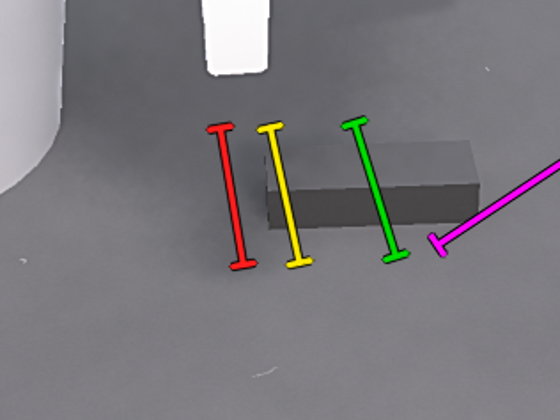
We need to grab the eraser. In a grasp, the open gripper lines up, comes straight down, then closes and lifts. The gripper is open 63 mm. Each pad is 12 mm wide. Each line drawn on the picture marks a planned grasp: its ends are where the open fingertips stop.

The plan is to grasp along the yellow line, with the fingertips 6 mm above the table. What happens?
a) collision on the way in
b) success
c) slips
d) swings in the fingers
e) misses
b
